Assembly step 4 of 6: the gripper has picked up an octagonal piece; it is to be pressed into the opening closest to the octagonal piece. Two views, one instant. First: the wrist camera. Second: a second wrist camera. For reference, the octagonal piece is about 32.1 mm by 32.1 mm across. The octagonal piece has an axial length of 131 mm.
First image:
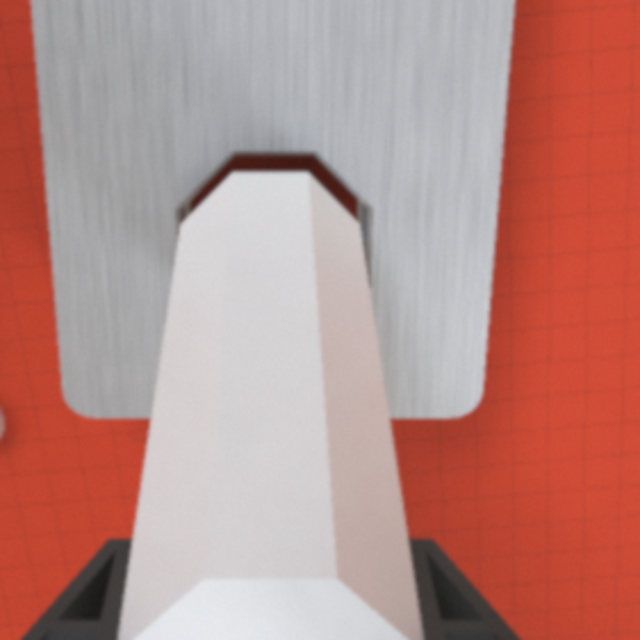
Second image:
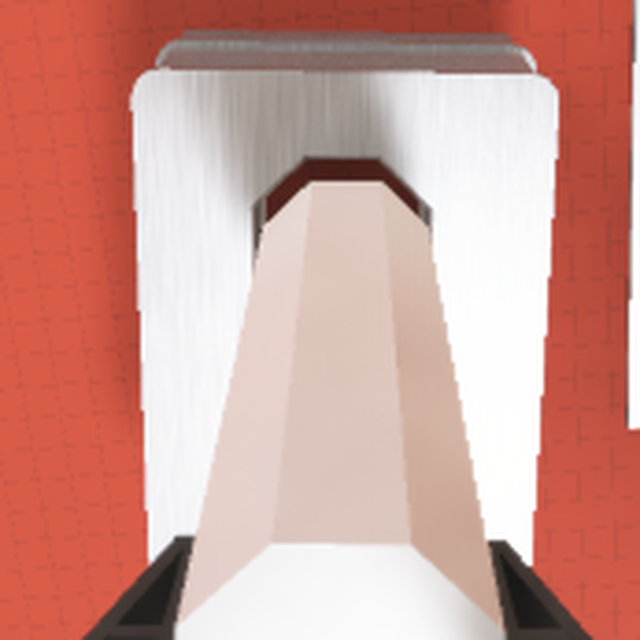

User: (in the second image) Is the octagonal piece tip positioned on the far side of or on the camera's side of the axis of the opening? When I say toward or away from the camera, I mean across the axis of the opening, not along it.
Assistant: Far side
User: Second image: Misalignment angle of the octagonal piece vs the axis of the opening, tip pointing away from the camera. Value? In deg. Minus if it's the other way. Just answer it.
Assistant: 1
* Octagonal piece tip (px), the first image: (270, 259)
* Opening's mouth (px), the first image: (274, 248)
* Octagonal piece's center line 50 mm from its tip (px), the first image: (270, 377)
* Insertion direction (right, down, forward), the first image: [0.00, -0.52, 0.86]
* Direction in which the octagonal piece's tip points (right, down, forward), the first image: [0.00, -0.53, 0.85]
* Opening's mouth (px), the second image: (342, 243)
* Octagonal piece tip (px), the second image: (345, 260)
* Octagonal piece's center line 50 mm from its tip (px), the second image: (344, 361)
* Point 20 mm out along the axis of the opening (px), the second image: (341, 278)
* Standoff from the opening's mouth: 0.80 cm
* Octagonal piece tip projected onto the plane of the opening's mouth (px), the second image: (345, 246)
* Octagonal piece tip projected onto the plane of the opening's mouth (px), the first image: (270, 245)
